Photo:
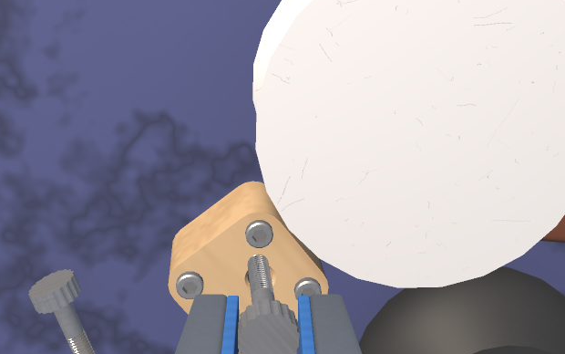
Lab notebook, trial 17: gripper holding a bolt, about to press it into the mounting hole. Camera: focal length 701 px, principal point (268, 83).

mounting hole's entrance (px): (260, 278)
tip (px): (257, 263)
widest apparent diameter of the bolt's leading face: 21 px
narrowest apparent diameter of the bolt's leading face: 19 px
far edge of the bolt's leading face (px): (259, 273)
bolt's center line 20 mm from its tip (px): (264, 311)
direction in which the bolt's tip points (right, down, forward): [-0.08, -0.23, 0.97]
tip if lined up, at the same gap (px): (262, 289)
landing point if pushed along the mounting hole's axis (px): (256, 253)

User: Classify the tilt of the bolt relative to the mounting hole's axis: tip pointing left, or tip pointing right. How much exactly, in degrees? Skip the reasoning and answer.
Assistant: 0°

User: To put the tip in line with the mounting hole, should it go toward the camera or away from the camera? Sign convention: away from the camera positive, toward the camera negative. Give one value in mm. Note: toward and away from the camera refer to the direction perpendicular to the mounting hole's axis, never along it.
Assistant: 6.7

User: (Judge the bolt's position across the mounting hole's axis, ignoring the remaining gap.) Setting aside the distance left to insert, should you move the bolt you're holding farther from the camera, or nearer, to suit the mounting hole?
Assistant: Farther
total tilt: 0°
